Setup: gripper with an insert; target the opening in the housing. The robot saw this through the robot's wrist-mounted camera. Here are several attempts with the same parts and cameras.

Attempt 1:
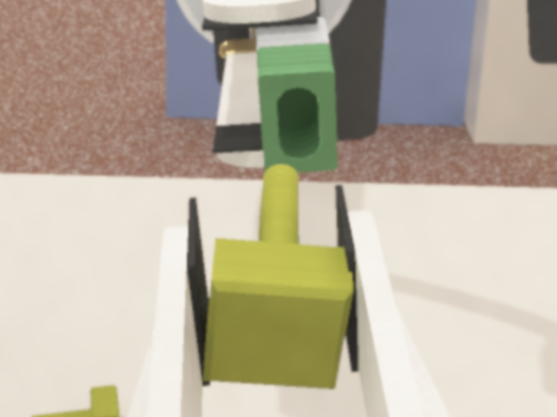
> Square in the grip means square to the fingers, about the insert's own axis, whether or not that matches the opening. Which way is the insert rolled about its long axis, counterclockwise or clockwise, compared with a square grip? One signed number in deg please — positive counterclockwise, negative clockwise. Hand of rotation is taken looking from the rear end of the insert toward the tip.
-9
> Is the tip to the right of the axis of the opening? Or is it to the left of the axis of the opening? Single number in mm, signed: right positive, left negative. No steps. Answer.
-4.4
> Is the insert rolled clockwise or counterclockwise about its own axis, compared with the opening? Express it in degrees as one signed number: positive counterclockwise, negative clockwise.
-9
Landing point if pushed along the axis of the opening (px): (275, 125)

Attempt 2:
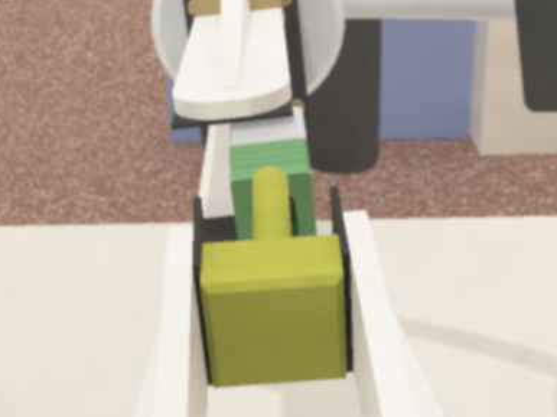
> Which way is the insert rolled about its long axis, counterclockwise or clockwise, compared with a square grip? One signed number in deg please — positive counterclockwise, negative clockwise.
0
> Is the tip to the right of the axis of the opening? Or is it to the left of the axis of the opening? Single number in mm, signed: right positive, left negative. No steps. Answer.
-0.5
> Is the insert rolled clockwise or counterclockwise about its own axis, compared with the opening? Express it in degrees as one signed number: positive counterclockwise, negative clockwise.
-2
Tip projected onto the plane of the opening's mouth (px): (270, 182)

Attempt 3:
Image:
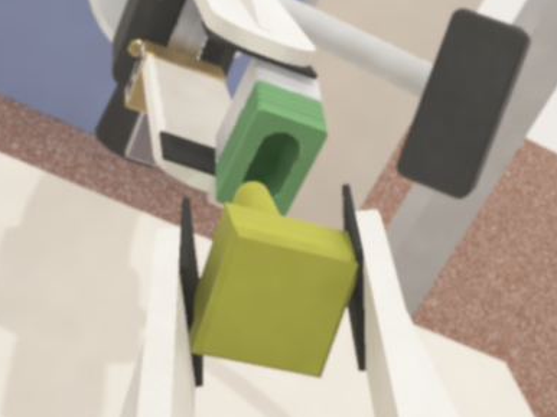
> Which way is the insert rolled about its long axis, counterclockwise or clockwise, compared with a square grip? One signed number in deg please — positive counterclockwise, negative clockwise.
-22
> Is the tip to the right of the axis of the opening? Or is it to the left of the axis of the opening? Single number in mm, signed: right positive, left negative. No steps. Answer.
-5.4
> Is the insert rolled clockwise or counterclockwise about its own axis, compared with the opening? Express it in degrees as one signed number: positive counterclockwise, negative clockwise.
3
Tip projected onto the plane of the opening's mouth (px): (241, 158)

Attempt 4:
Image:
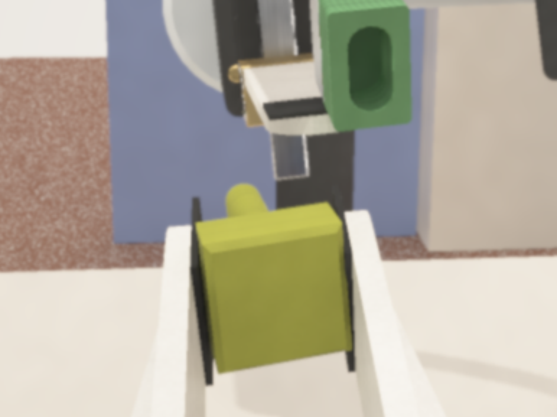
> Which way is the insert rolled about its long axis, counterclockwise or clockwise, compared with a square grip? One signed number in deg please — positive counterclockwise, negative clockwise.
1
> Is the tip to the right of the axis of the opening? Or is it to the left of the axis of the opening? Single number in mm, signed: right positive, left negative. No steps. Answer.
-28.5
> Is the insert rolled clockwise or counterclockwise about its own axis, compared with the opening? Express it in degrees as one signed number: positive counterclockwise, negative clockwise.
0
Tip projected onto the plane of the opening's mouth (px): (240, 195)
